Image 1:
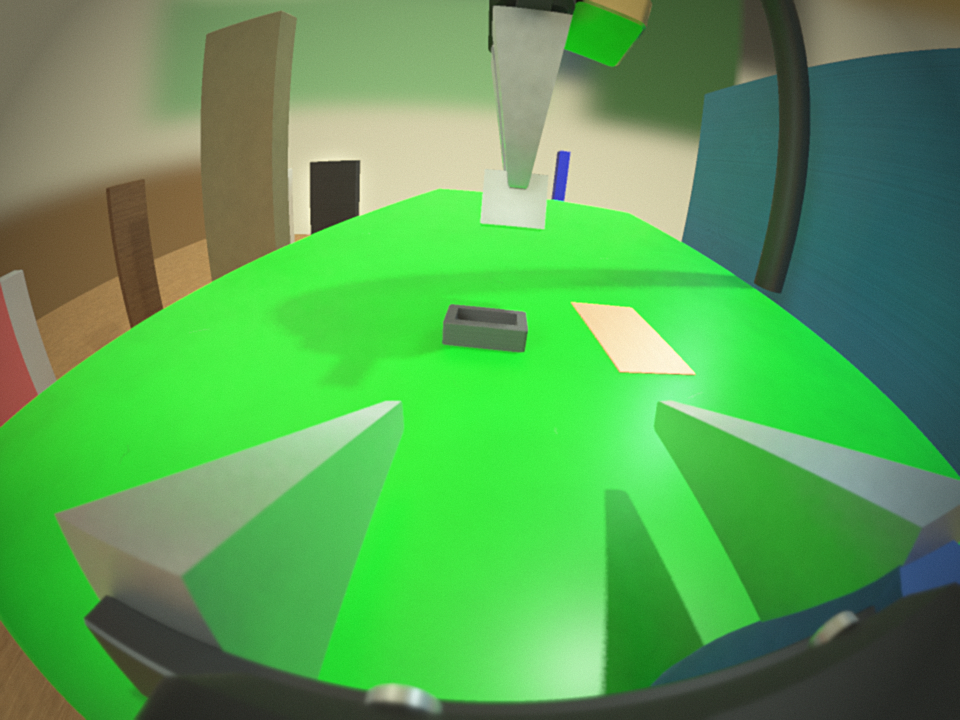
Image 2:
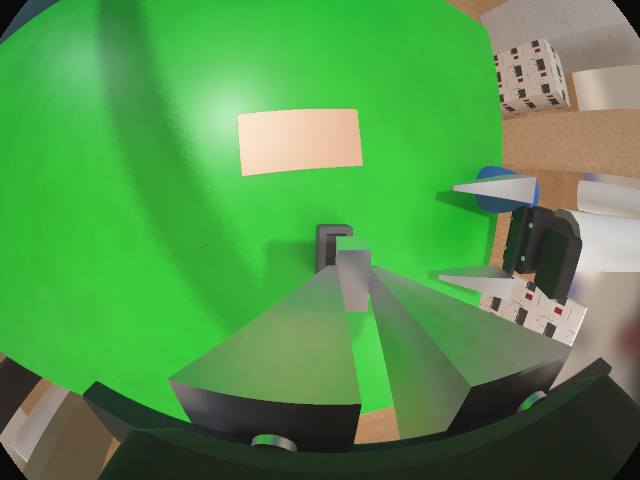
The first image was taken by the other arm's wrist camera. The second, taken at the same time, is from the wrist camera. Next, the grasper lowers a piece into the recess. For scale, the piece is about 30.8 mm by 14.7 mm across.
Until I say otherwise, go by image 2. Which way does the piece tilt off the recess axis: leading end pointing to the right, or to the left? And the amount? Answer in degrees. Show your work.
Leading end at [348, 263]
20 mm back along its center line: [352, 276]
If it were straight, that would be at [362, 275]
The difference has a component of 10.1 px to the left
At about 1.93 px/mm, that's 10.1 / 1.93 = 5.2 mm
Its back end leans asin(5.2 / 20) = 15° that way, so its leading end points to the right
So: right, 15°
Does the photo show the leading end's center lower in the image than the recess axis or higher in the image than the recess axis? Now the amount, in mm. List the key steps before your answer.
Leading end at [348, 263], recess at [335, 254]
Gap along the axis ≈ 46.4 mm
Pushed straight in, it lands at [327, 244]
Its miss has a component of 10.3 px toward the top of the picture
Scale that way ≈ 1.29 px/mm
Offset = 10.3 / 1.29 = 8.0 mm
So: higher, 8.0 mm
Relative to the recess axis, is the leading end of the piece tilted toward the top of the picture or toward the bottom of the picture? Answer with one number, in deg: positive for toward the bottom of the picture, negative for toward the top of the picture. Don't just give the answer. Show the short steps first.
Leading end at [348, 263]
20 mm back along its center line: [352, 276]
If it were straight, that would be at [362, 275]
The difference has a component of 0.5 px toward the bottom of the picture
At about 1.93 px/mm, that's 0.5 / 1.93 = 0.3 mm
Its back end leans asin(0.3 / 20) = 1° that way, so its leading end points toward the top of the picture
So: -1
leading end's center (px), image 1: [511, 227]
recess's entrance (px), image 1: [486, 316]
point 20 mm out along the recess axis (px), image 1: [490, 279]
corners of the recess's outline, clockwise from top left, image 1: [458, 307], [516, 313], [517, 325], [454, 319]
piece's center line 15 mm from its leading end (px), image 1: [513, 198]
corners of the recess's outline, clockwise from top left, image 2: [326, 233], [346, 233], [344, 273], [325, 274]
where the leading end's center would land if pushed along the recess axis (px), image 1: [501, 313]
